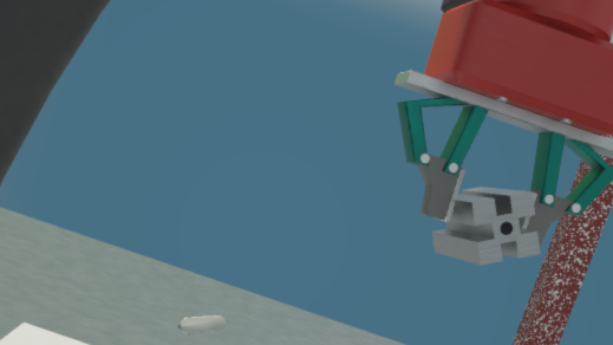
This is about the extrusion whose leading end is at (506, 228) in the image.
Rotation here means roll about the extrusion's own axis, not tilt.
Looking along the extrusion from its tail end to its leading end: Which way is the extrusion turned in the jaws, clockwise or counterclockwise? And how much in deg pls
27 degrees clockwise
